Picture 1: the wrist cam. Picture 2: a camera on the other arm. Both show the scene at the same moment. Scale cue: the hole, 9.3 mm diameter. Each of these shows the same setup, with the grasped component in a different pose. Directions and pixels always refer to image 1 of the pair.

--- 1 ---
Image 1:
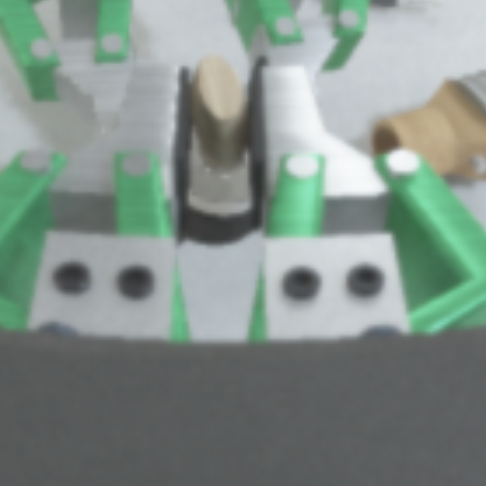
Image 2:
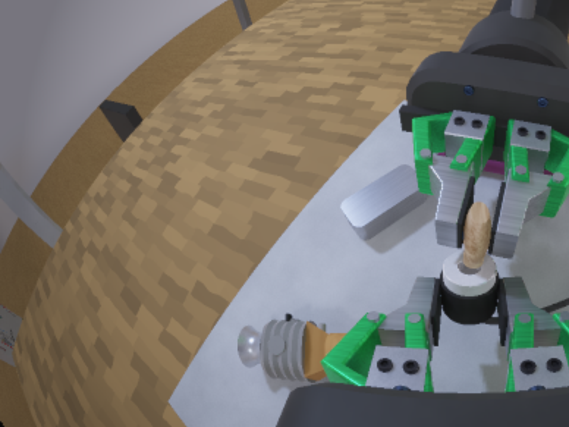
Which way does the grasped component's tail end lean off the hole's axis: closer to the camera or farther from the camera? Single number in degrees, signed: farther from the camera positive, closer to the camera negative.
0.4

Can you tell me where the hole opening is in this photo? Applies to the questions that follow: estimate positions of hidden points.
(224, 152)

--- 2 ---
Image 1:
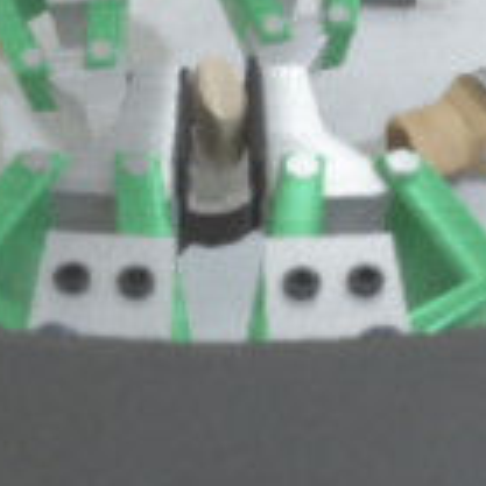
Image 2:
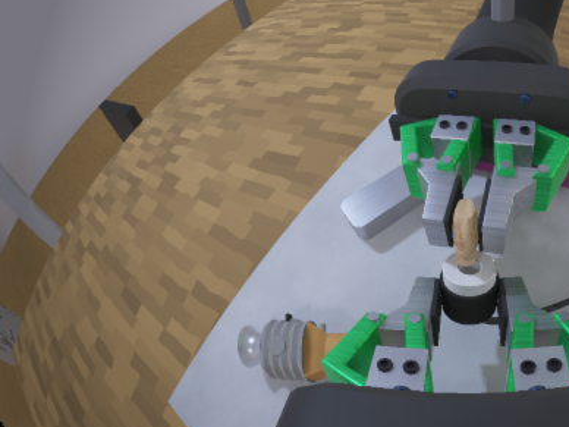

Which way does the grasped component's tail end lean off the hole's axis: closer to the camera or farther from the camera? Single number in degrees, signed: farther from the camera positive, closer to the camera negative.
0.0

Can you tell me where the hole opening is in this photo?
(210, 151)

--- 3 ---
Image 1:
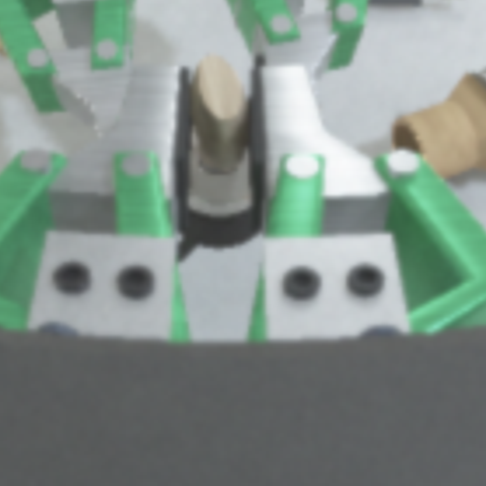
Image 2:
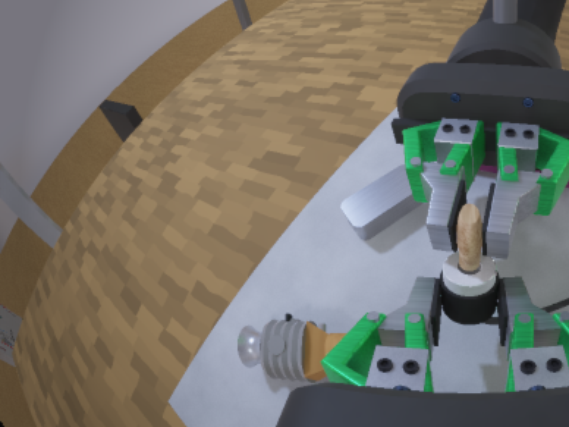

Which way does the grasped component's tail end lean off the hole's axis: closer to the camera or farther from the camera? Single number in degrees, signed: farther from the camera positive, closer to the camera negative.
0.0

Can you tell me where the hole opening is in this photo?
(219, 152)

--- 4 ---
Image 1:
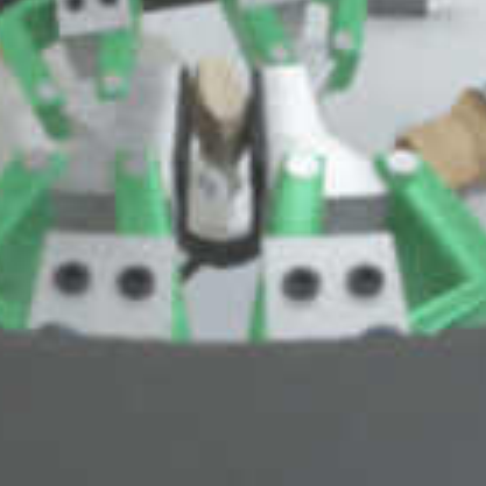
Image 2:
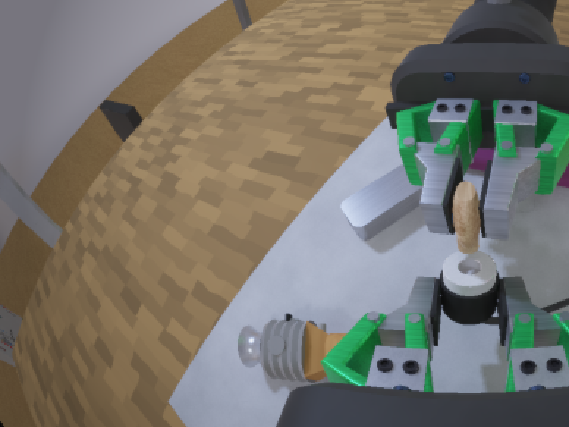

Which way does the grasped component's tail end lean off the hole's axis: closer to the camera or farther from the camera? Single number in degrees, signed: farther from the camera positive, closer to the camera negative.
0.5

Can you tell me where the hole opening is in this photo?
(220, 180)
